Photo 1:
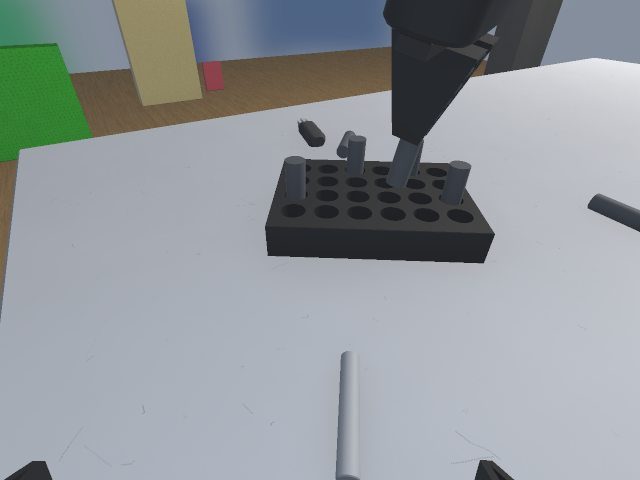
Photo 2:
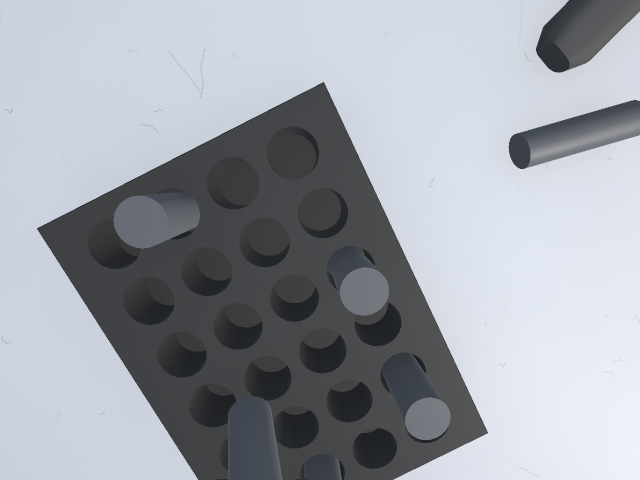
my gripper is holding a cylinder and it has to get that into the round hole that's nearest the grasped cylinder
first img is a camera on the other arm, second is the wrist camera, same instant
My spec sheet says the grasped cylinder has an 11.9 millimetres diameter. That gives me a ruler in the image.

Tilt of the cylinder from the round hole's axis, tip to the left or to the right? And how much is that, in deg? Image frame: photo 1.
10° left
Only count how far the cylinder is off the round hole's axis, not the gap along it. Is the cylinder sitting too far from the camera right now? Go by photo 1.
No
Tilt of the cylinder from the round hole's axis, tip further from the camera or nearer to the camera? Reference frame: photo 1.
nearer
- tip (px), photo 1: (395, 183)
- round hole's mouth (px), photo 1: (388, 197)
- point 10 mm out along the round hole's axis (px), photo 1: (390, 182)
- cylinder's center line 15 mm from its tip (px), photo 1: (404, 159)
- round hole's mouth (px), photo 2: (267, 378)
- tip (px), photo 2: (249, 414)
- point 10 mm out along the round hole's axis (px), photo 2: (264, 396)
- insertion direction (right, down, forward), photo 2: [-0.06, -0.15, 0.99]
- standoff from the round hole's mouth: 12 mm
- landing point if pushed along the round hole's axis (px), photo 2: (254, 390)
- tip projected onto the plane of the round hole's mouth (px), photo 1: (392, 201)
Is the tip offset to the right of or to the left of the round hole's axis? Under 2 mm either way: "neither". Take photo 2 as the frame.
left
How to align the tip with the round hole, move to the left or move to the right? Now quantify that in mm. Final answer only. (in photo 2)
3 mm right
